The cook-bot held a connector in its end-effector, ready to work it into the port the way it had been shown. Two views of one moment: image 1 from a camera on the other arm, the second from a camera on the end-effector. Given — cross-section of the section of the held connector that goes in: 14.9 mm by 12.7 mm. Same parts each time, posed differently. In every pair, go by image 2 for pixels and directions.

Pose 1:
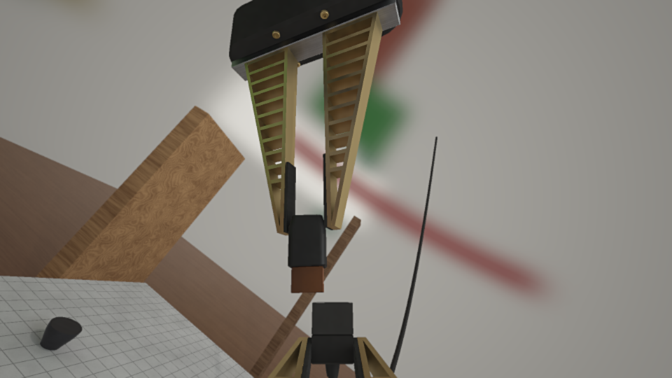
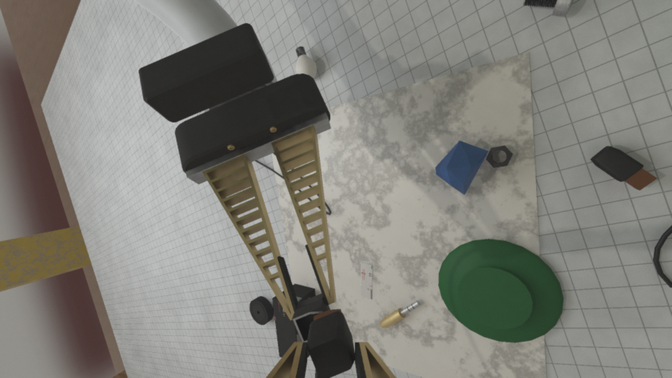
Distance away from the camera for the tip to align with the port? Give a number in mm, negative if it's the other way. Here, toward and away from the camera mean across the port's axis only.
5.7

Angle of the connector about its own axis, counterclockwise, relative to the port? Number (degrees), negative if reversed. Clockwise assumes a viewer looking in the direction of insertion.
-1
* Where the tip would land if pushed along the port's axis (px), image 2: [331, 318]

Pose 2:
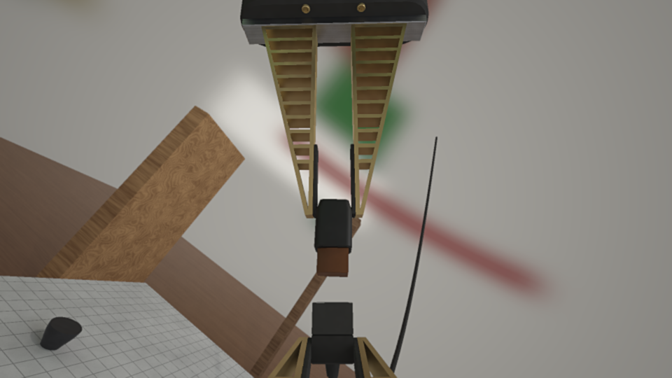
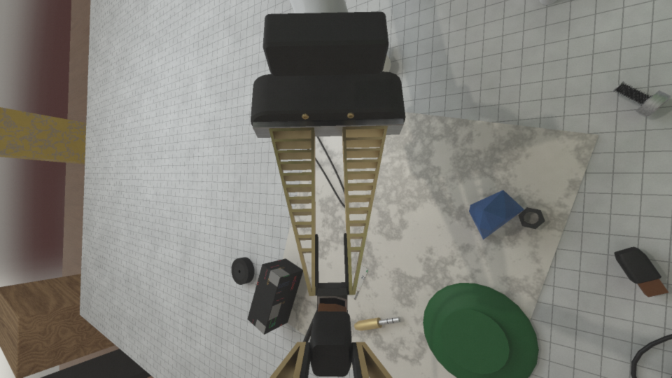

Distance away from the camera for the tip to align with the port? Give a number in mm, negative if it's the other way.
2.1

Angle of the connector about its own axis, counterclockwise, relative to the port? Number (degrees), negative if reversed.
-1
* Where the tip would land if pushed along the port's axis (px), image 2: [332, 305]

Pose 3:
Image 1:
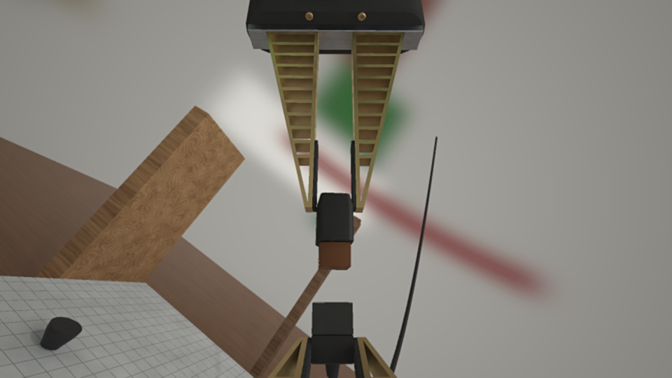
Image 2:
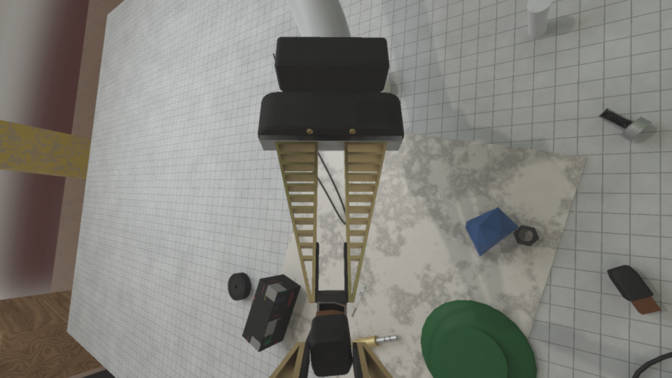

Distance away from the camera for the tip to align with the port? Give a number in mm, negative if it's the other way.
1.8

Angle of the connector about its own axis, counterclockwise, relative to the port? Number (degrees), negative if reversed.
5
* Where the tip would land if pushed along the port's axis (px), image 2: [330, 311]

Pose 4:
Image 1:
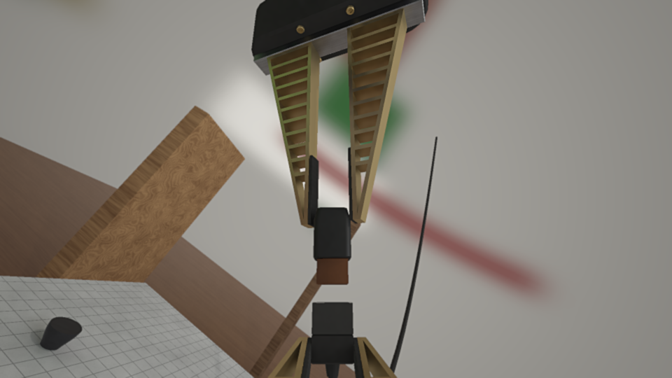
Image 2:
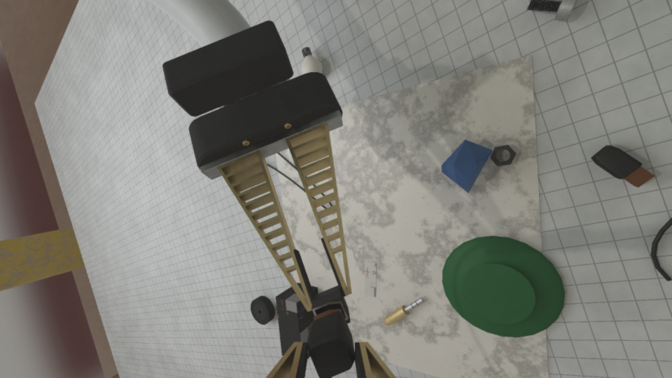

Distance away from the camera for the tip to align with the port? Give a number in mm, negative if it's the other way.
0.1

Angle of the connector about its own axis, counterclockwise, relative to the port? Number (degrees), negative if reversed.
0
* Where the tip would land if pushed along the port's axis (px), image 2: [331, 315]
